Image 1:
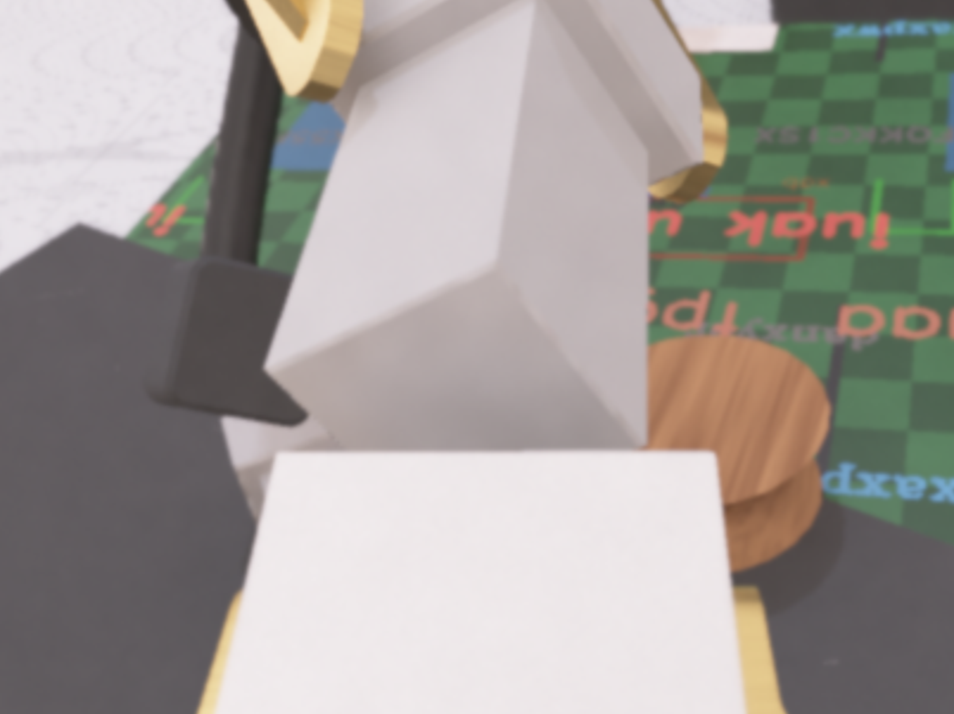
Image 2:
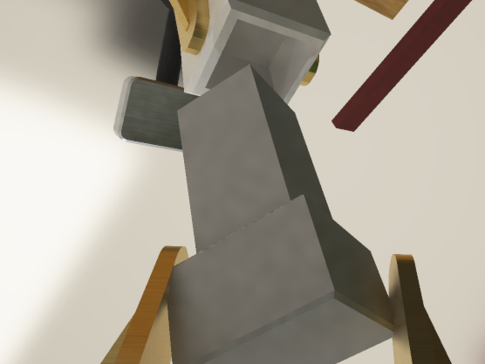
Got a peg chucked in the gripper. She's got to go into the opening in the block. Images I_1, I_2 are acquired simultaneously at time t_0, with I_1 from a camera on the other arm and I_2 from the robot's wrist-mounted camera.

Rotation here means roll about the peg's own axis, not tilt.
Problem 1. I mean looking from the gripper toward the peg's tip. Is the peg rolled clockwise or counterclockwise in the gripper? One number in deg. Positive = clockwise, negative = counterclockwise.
-30
